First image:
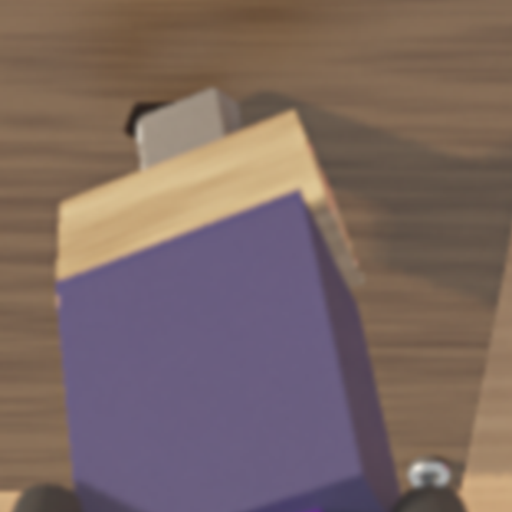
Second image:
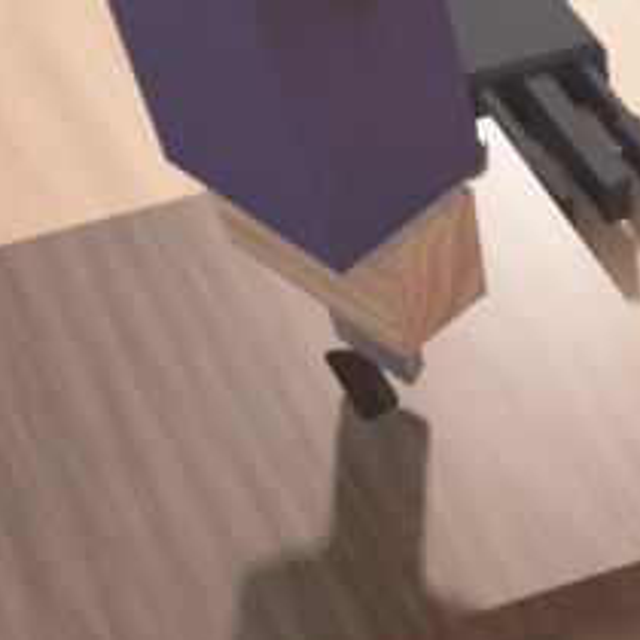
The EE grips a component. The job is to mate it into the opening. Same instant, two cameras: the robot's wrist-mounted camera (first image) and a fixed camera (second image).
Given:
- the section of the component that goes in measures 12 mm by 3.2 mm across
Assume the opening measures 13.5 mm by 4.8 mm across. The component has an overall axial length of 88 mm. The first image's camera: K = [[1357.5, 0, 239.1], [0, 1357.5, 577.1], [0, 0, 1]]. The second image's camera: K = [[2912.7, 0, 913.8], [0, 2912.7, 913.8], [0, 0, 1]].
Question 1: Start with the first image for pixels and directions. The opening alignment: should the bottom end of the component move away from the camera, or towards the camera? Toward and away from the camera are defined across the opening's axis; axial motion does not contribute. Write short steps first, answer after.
The first image: leading end at (182, 112), opening at (182, 119)
The second image: leading end at (384, 353), opening at (363, 381)
Let g be the gap along the axis, d the offset away from the first image's camera, and s the offset to the right in the first image
s ≈ 0.0 mm
In the first image it looks -0.7 mm out along the axis: 0.56 g + 0.83 d = -0.7
In the second image it looks 2.5 mm out along the axis: 0.81 g - 0.09 d - 0.58 s = 2.5
Solving: g = 2.8 mm, d = -2.7 mm
Answer: away

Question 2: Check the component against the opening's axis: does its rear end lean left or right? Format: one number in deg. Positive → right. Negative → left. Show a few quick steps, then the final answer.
Leading end at (182, 112)
50 mm back along its center line: (243, 487)
If it were straight, that would be at (167, 444)
The difference has a component of 79.2 px right
At about 11.08 px/mm, that's 79.2 / 11.08 = 7.1 mm
Its rear end leans asin(7.1 / 50) = 8° that way, so its leading end points left
Answer: +8

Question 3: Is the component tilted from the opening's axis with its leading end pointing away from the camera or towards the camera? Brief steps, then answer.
If it were straight, the component would be seen about 34° from end-on
It's seen about 42° from end-on
Its rear end leans 42 - 34 = 8° away from the camera, so its leading end points towards the camera
Answer: towards

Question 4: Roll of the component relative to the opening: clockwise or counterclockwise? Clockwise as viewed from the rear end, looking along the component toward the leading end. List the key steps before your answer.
Across its leading end, its midline runs from (137, 131) to (228, 93)
Matched to the opening, that would run from (132, 117) to (231, 108)
So it's rolled about 22° counterclockwise
Answer: counterclockwise
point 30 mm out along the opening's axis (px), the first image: (174, 296)
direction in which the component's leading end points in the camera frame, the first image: [-0.13, -0.86, 0.49]
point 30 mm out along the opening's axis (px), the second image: (319, 128)
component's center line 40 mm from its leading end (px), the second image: (290, 51)
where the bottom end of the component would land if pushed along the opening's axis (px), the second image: (388, 375)
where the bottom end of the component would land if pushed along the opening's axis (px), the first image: (183, 98)

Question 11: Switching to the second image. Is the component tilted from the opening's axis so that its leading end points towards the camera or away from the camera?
away
